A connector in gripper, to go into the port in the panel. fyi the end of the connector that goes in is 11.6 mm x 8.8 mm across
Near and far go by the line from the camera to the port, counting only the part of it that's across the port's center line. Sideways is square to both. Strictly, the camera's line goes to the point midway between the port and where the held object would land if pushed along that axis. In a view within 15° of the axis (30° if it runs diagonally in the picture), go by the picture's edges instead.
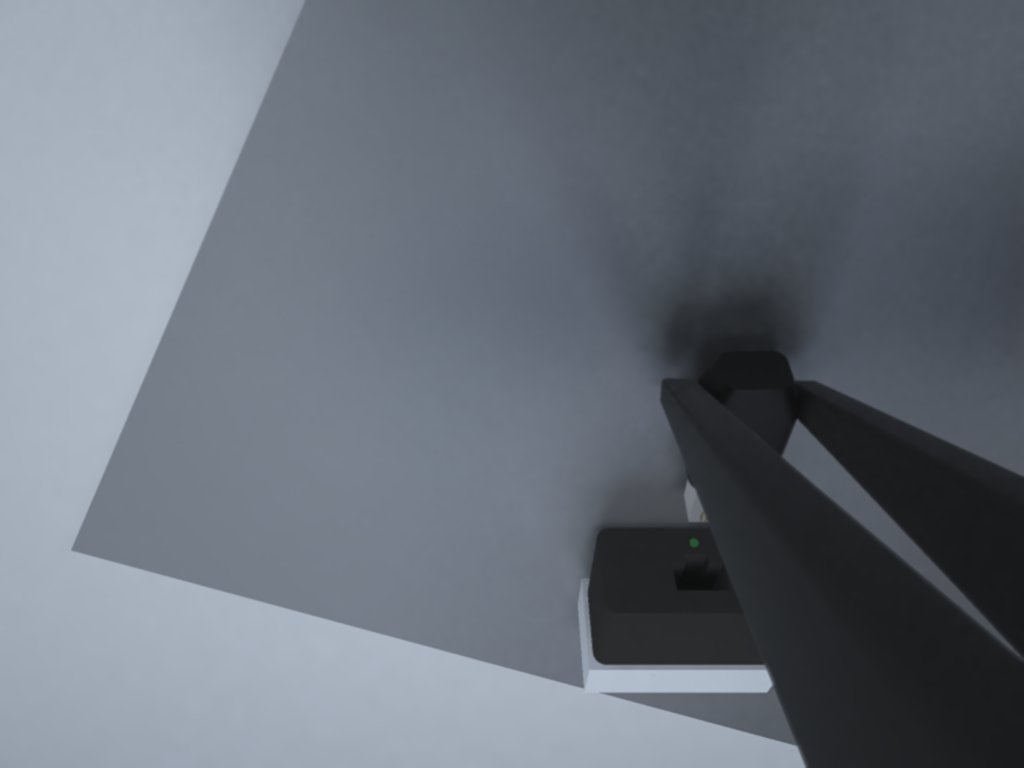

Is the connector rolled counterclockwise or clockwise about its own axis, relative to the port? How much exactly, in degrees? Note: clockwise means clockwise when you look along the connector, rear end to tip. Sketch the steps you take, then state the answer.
Across its tip, its midline runs from (686, 509) to (741, 508)
Matched to the port, that would run from (686, 509) to (741, 507)
So it's rolled about 1° clockwise
=> clockwise, 1°
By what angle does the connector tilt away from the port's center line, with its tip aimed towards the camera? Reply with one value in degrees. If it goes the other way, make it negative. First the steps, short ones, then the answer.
If it were straight, the connector would be seen about 37° from end-on
It's seen about 34° from end-on
Its rear end leans 37 - 34 = 3° closer to the camera, so its tip points farther from the camera
=> -3
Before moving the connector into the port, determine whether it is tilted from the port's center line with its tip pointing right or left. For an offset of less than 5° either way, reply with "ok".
ok
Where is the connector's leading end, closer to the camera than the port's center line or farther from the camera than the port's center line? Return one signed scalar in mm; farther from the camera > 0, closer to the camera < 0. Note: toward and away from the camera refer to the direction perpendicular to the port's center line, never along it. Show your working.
Tip at (714, 508), port at (700, 576)
Gap along the axis ≈ 19.2 mm
Pushed straight in, it lands at (696, 555)
Its miss has a component of 16.9 px farther from the camera
Scale that way ≈ 3.72 px/mm
Offset = 16.9 / 3.72 = 4.5 mm
=> 4.5
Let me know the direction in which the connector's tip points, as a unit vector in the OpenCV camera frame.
[0.06, 0.67, 0.74]
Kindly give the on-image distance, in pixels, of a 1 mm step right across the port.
4.7
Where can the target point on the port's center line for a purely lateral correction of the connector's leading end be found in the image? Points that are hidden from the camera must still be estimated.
(719, 529)
